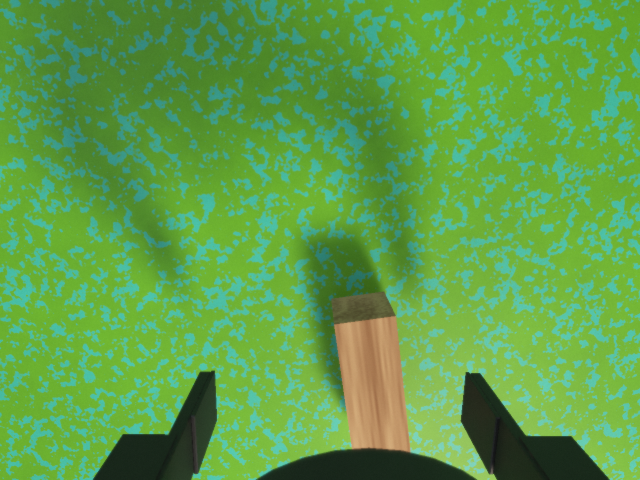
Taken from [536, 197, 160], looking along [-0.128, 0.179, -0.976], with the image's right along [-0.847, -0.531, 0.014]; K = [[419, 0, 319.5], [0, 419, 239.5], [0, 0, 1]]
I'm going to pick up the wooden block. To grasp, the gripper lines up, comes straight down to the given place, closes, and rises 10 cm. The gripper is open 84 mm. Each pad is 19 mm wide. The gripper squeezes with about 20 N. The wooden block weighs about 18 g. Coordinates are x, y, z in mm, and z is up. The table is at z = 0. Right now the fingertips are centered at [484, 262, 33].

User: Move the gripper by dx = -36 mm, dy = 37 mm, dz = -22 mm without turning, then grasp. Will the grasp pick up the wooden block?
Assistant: No.

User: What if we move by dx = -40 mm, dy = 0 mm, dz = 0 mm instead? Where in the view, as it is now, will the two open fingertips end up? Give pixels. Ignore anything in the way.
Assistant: [316, 448] and [553, 449]
